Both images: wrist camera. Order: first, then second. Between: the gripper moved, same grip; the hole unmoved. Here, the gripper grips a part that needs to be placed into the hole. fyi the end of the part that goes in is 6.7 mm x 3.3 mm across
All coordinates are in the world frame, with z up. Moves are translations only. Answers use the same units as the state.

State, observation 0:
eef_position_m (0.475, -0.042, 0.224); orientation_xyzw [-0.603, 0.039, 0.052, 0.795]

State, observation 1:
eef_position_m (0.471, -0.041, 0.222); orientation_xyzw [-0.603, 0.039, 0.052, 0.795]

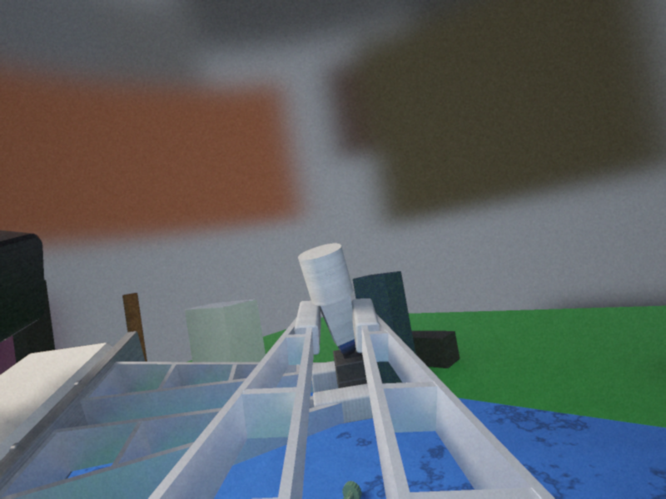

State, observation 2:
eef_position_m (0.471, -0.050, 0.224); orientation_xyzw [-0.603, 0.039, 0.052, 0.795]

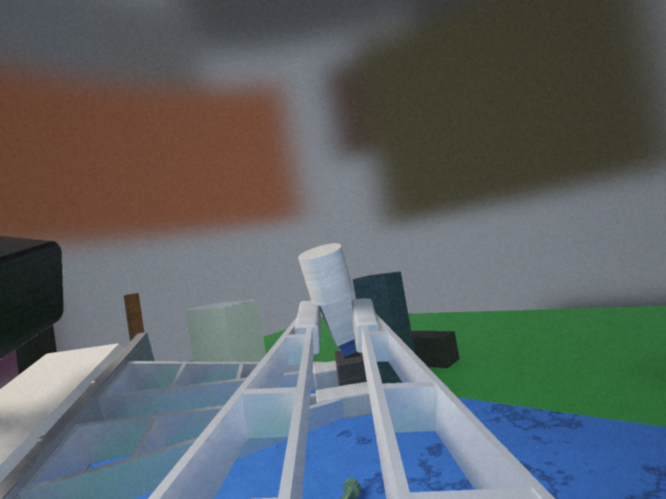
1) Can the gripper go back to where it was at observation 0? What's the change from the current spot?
(0.004, 0.008, 0.000)
